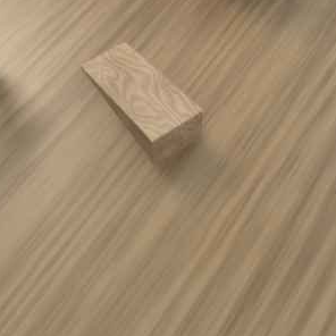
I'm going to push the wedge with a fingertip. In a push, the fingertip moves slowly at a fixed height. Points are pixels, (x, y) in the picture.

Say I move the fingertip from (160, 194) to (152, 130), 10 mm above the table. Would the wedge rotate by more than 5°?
No
